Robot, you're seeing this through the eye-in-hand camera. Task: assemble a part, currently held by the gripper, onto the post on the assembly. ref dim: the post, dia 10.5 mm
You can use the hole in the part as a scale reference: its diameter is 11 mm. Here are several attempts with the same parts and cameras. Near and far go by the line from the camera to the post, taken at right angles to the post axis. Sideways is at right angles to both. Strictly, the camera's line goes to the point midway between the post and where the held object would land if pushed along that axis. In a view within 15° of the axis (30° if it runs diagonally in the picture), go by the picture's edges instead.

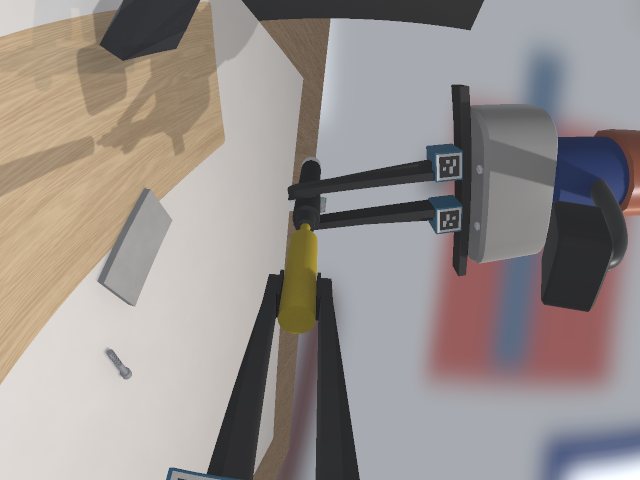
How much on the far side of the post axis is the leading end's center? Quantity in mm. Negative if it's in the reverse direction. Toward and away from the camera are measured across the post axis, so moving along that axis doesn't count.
0.0
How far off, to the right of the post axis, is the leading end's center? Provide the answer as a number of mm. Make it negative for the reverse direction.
0.0
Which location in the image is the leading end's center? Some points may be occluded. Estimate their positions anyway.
(304,240)
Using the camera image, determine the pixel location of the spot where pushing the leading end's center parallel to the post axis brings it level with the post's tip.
(304,234)
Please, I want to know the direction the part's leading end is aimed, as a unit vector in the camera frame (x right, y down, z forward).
[0.01, -0.47, 0.88]

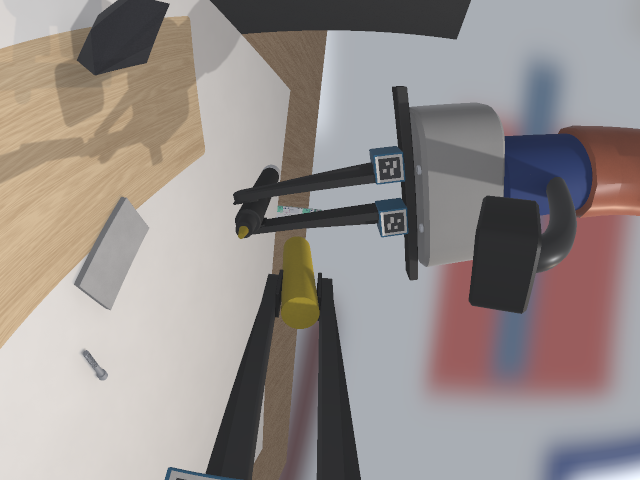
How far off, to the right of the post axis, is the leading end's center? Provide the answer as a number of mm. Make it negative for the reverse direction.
28.4
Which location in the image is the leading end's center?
(296,248)
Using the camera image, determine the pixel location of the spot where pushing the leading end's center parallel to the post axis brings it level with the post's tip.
(298,239)
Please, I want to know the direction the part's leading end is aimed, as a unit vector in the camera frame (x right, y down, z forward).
[-0.08, -0.36, 0.93]

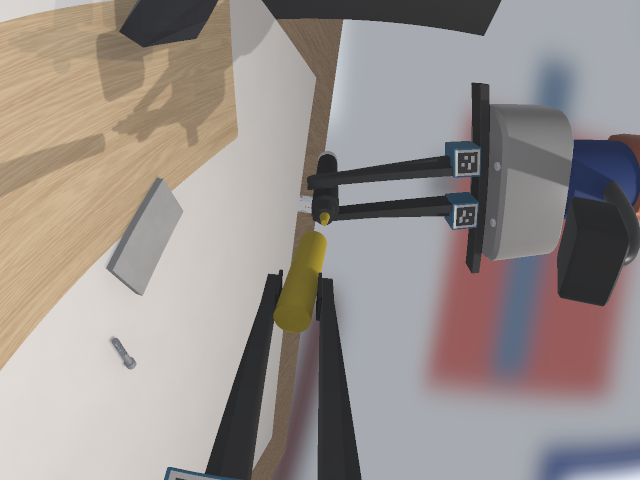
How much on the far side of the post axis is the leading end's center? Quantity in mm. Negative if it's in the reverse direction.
6.3
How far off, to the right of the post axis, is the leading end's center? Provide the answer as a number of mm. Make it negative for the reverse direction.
-4.4
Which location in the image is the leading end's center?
(313,242)
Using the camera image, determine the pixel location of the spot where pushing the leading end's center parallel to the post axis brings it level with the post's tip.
(314,233)
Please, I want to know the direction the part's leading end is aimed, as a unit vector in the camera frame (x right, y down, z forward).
[0.11, -0.45, 0.89]

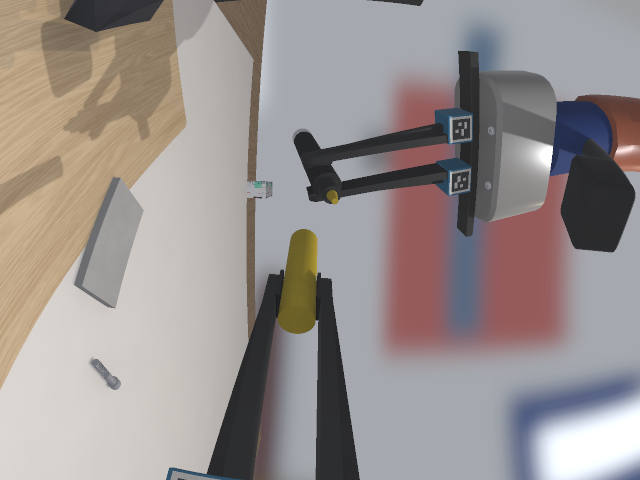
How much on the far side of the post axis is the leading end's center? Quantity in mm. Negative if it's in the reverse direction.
12.7
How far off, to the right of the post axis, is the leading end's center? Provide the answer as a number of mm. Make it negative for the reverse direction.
-20.1
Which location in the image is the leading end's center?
(304,240)
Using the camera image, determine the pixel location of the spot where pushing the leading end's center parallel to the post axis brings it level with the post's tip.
(303,237)
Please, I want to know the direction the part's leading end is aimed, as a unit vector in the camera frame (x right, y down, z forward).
[0.01, -0.47, 0.88]

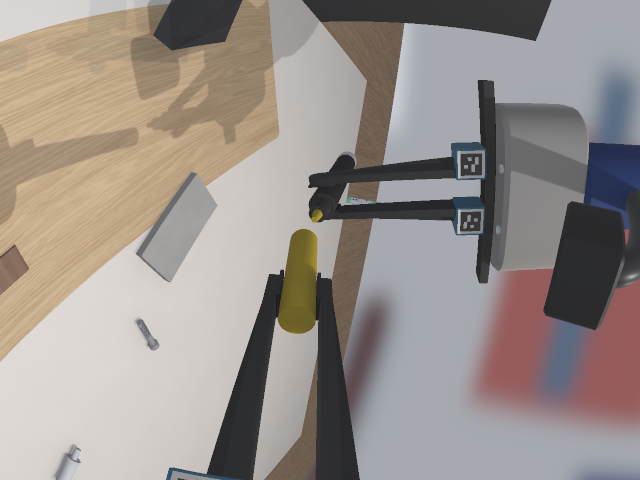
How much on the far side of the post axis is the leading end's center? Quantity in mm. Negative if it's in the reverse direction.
5.6
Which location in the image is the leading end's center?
(304,240)
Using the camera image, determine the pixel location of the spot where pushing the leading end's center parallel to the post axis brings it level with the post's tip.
(310,228)
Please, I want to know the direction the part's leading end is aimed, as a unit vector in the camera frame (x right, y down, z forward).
[0.01, -0.47, 0.88]

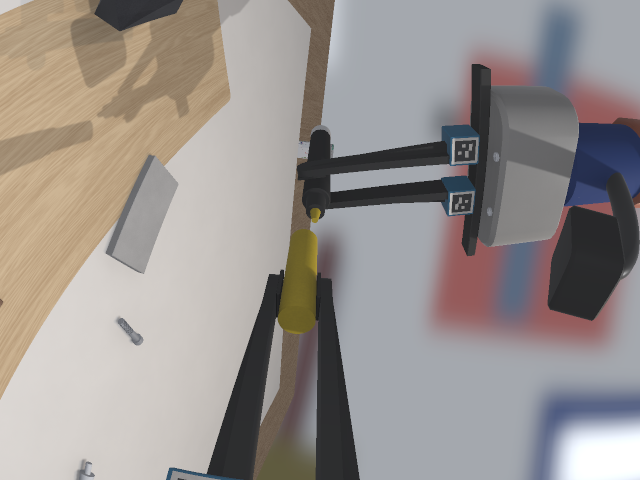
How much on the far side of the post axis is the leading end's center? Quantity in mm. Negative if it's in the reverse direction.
6.6
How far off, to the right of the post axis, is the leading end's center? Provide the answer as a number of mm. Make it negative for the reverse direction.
-4.3
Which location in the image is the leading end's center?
(304,240)
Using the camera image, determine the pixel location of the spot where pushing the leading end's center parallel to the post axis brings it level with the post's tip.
(305,230)
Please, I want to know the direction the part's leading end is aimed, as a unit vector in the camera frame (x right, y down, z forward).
[0.01, -0.47, 0.88]

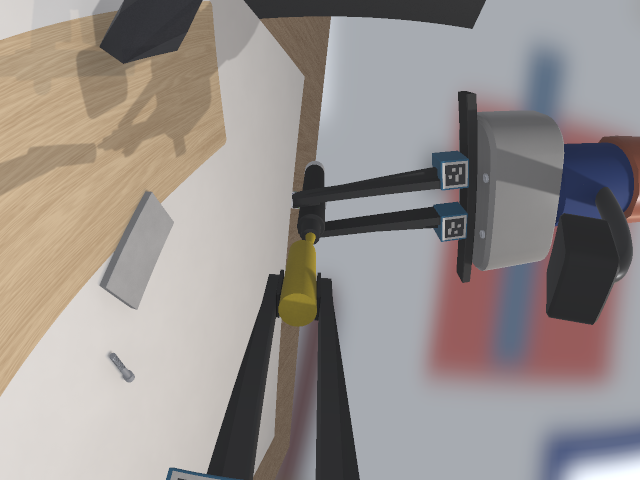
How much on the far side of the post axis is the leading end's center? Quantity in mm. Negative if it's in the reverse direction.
2.8
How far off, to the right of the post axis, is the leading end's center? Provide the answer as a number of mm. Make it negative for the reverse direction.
-3.4
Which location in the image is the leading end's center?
(302,252)
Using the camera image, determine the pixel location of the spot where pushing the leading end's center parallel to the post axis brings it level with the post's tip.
(302,248)
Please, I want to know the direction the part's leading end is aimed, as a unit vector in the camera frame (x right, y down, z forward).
[-0.02, -0.31, 0.95]

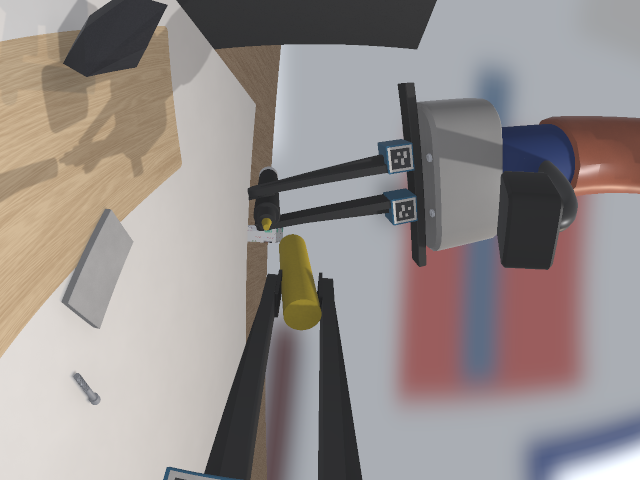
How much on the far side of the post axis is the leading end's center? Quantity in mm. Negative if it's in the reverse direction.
5.3
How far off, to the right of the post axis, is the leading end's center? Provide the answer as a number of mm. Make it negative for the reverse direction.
12.3
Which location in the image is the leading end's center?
(292,246)
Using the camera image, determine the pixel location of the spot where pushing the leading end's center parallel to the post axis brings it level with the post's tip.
(290,235)
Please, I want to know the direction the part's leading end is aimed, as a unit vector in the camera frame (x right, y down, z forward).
[-0.13, -0.39, 0.91]
